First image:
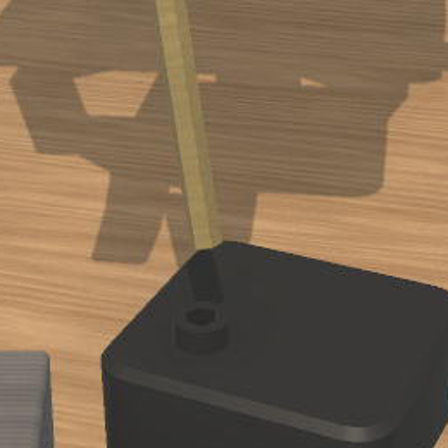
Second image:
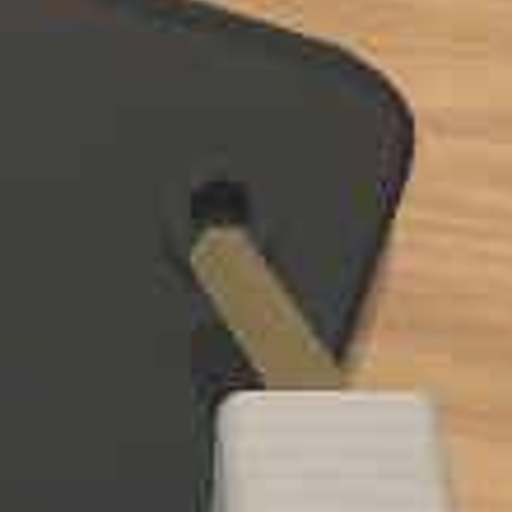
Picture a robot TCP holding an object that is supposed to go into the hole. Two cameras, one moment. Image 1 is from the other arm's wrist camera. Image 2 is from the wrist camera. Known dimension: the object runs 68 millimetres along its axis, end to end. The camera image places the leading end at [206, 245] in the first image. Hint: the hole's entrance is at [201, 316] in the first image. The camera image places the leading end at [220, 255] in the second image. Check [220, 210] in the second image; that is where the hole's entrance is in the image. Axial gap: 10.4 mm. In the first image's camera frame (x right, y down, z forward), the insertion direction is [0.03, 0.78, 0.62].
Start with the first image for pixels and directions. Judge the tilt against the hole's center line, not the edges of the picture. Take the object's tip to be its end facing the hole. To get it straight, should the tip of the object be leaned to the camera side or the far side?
Lean it 13° to the far side.
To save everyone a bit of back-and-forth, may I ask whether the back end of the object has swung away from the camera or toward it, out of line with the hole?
Away
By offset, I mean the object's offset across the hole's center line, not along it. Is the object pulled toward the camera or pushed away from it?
pushed
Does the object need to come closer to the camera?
Yes.
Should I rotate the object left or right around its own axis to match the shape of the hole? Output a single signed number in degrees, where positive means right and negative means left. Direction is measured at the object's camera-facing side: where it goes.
-17
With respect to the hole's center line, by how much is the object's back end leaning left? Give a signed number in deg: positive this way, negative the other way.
8
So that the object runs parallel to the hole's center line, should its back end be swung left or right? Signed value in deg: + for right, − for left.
8
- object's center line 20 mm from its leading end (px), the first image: [182, 96]
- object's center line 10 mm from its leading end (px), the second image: [258, 312]
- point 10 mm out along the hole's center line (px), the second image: [230, 231]
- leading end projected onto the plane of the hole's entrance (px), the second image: [211, 232]
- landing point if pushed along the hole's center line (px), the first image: [207, 311]
